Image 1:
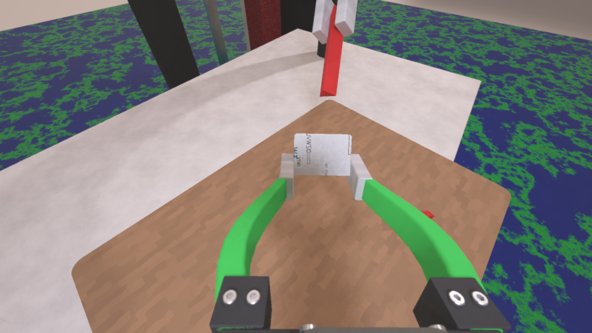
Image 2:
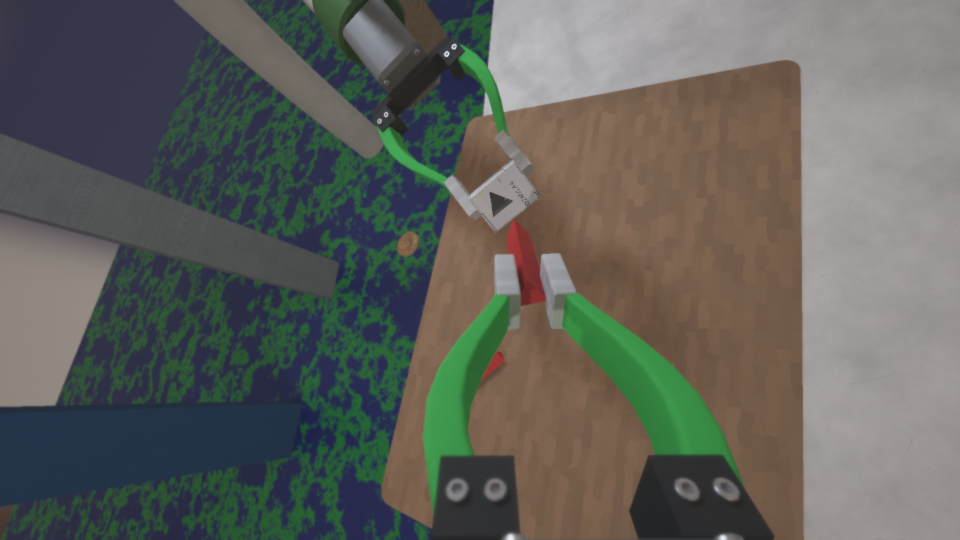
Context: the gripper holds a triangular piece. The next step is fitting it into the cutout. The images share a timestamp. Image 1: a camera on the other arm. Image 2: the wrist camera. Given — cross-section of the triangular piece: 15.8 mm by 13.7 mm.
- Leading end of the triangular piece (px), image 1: (326, 94)
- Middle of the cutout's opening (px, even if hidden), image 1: (327, 134)
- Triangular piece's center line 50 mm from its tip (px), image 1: (333, 40)
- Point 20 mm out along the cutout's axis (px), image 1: (328, 110)
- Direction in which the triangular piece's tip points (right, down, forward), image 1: [-0.13, 0.99, -0.05]
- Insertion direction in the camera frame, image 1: [-0.02, 0.99, 0.11]
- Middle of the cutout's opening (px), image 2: (498, 203)
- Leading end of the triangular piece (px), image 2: (516, 230)
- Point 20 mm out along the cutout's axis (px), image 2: (499, 206)
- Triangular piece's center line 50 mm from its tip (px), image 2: (524, 267)
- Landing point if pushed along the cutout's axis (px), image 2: (513, 221)
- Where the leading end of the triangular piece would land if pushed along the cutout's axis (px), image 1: (324, 135)
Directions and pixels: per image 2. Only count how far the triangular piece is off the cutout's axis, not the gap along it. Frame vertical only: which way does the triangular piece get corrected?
Toward the top
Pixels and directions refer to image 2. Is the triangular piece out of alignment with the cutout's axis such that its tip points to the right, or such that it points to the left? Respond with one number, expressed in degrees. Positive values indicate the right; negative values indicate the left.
-1
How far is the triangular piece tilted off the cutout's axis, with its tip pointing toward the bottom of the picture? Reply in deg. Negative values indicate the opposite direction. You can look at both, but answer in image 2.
-12
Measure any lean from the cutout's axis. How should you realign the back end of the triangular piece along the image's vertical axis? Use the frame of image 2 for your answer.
Tilt it up
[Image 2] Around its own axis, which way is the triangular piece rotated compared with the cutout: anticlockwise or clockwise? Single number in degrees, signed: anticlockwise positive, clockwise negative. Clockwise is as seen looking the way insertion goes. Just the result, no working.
-26
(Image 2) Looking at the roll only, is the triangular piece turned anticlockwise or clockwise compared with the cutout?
Clockwise
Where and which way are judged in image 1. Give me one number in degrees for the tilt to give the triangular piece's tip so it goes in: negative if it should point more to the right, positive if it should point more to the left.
-5°
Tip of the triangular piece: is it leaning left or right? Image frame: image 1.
Left.
